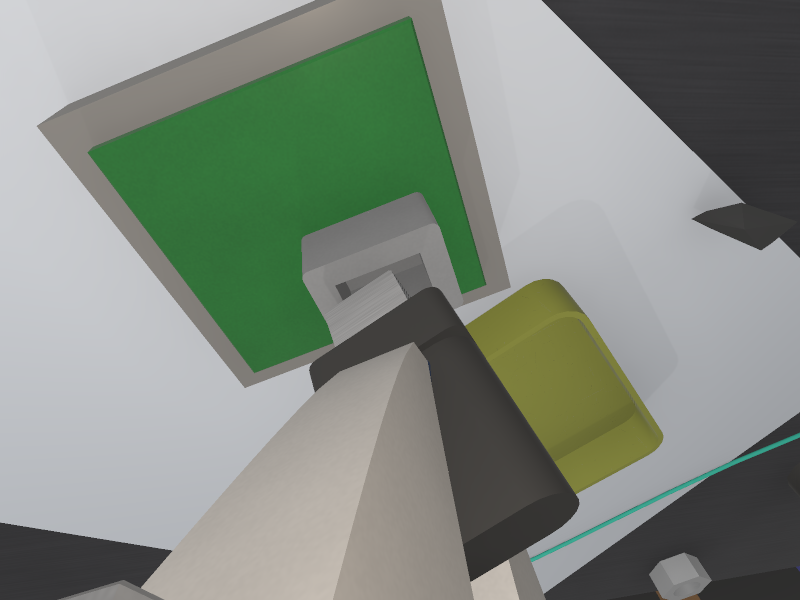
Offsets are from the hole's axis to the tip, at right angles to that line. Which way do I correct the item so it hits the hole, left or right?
right
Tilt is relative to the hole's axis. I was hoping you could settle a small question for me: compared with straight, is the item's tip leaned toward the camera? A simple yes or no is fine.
Yes
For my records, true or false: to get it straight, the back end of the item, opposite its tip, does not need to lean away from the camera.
True
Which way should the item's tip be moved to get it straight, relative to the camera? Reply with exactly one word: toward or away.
away
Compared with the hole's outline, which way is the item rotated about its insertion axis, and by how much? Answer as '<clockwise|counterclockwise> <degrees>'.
counterclockwise 11
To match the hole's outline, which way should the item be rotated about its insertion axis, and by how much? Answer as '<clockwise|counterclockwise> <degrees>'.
clockwise 11
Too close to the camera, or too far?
Too far.
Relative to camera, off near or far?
Far
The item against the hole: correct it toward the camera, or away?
toward the camera
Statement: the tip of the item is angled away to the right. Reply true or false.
false
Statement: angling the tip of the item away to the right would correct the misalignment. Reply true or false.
true
